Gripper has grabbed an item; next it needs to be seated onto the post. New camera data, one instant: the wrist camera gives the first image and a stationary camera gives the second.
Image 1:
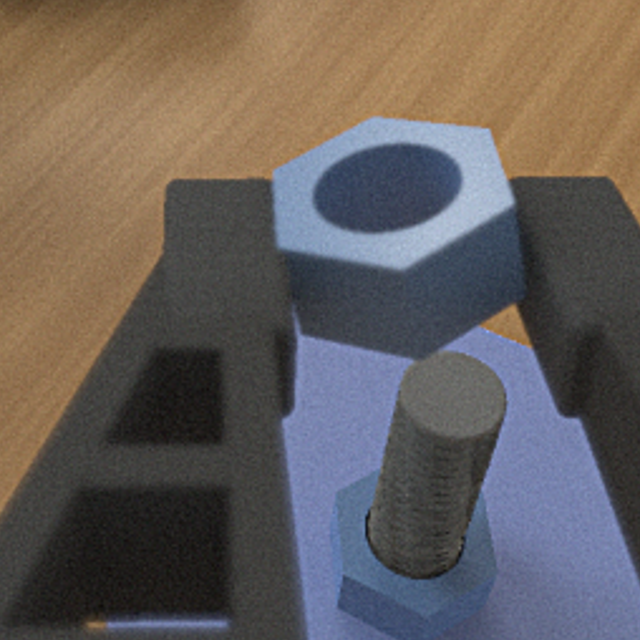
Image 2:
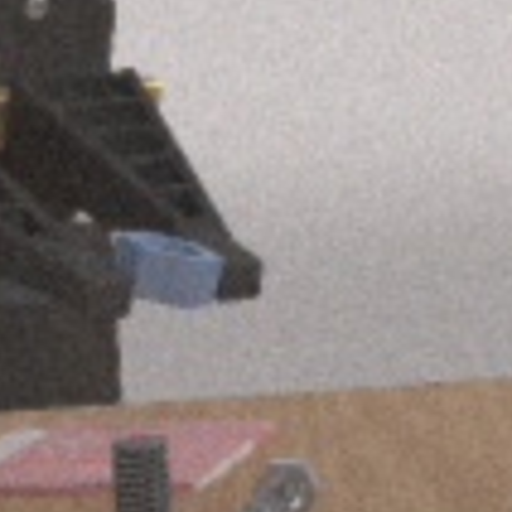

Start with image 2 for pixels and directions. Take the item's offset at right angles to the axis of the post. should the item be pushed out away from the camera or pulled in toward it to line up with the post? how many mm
pulled in toward the camera, 8.2 mm
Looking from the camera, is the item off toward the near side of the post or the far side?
Far side
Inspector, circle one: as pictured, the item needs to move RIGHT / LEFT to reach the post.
Left
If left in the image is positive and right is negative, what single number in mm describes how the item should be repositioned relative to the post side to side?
+4.6 mm
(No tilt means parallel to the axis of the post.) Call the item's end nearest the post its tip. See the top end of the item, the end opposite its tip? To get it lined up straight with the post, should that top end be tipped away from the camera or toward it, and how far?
Away from the camera, 4.2 degrees.
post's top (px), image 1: (453, 392)
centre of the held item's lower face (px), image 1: (404, 277)
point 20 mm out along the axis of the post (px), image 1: (493, 252)
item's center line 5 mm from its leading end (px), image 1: (394, 225)
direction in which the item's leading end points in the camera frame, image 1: [0.24, 0.81, 0.54]
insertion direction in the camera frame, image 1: [0.00, 0.69, 0.73]
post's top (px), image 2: (139, 440)
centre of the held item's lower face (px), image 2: (158, 293)
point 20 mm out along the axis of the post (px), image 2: (132, 321)
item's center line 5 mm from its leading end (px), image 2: (165, 265)
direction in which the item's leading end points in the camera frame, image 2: [-0.28, 0.96, 0.04]
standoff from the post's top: 23.1 mm
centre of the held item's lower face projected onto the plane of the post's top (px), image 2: (165, 428)
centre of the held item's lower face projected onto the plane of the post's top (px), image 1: (371, 441)
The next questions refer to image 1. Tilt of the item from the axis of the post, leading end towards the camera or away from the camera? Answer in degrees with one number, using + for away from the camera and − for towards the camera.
-7.5
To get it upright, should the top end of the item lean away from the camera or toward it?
toward
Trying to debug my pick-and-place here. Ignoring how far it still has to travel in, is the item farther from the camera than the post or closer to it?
Closer
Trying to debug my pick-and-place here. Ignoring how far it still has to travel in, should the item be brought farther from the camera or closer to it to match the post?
Farther
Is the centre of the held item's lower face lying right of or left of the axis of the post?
left
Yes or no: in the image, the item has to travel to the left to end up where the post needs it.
No
